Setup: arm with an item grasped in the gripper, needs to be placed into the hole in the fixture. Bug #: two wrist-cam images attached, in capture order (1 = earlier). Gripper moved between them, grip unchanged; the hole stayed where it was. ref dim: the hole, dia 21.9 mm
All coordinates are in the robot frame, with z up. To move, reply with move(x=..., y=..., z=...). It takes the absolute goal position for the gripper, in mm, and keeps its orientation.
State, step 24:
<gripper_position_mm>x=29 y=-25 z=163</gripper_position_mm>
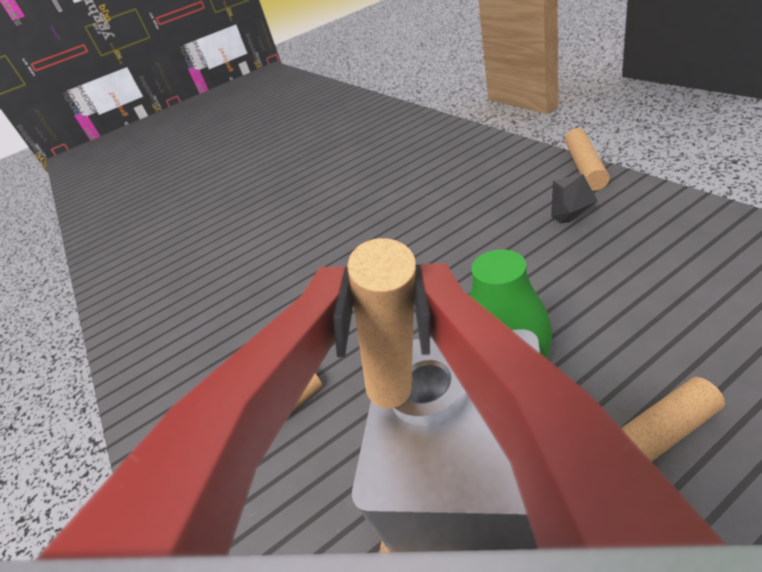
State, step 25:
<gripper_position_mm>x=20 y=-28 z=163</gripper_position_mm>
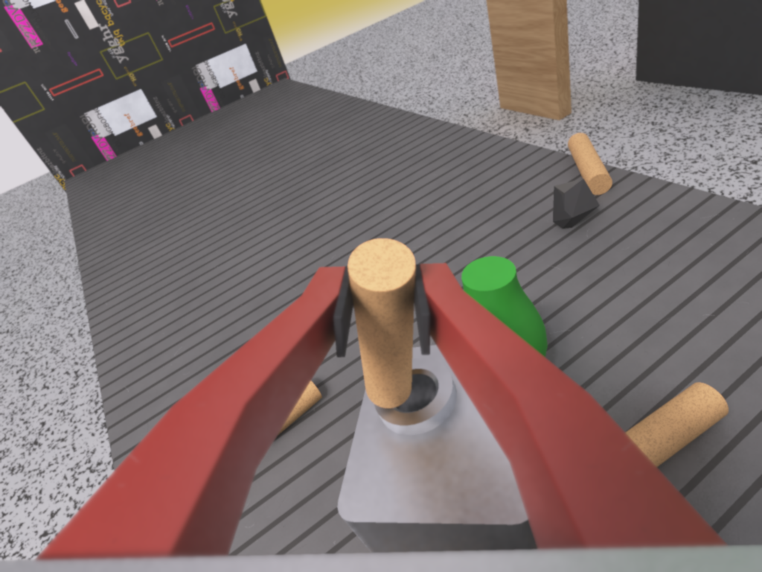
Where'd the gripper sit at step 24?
x=29 y=-25 z=163
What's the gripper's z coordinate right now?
163 mm
